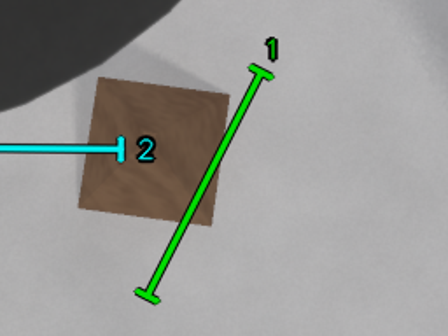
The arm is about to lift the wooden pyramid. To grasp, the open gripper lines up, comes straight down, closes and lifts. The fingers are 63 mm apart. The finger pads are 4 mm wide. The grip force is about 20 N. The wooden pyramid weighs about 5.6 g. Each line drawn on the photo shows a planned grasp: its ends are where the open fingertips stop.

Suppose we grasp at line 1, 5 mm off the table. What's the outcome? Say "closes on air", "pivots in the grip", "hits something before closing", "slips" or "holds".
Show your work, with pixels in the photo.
Open fingertips: [147, 296] and [261, 72]
Way in: clear.
The fingers overlap it by 4 mm from their tips.
They meet a corner or a slope.
That's too steep for friction to hold.
Answer: slips
